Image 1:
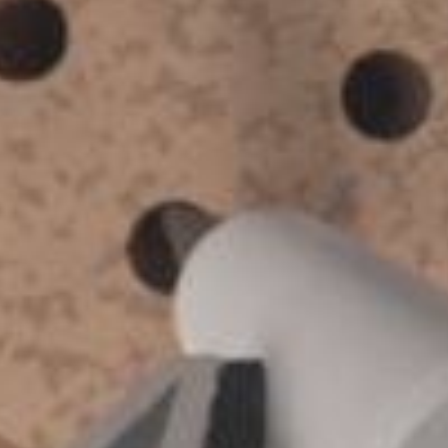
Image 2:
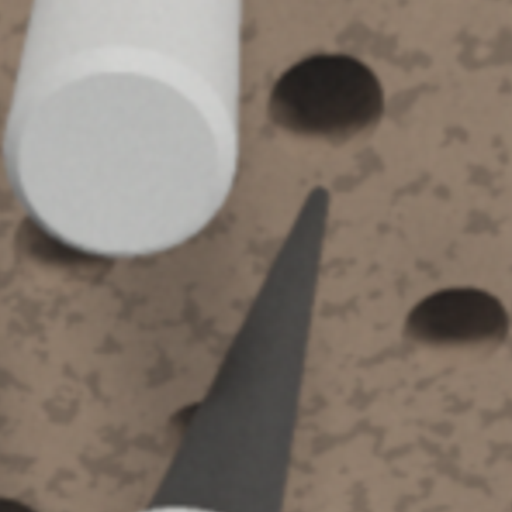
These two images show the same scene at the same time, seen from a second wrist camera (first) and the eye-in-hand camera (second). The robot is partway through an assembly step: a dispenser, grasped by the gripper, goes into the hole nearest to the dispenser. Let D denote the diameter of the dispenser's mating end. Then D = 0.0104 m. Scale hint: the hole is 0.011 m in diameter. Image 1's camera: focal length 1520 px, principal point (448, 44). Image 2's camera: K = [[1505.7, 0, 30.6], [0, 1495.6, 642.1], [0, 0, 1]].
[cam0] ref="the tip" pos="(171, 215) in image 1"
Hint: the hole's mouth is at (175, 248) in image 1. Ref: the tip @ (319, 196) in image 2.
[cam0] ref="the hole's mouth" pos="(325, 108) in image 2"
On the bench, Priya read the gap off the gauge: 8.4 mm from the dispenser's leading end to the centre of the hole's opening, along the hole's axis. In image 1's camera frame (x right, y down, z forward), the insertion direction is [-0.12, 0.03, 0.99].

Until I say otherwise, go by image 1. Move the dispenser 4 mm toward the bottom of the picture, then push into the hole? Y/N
No. Tilt the dispenser's rear end 11° left and 2° toward the top of the picture, pivoting on its tip. Then make that move, and slide it straight in.
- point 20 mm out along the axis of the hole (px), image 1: (164, 267)
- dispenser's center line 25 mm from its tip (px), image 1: (207, 246)
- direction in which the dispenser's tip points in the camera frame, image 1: [-0.31, -0.01, 0.95]
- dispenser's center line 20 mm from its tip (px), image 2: (281, 311)
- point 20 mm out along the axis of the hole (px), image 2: (331, 225)
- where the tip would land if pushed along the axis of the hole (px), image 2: (317, 149)
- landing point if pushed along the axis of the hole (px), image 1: (175, 209)

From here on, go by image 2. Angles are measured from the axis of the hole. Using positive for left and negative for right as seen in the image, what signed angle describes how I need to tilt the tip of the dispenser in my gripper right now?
10°

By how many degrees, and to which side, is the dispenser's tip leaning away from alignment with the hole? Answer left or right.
10 degrees, right

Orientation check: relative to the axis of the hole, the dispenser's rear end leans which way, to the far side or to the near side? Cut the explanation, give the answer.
near side

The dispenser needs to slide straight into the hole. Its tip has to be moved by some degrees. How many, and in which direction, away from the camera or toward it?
4 degrees, toward the camera.
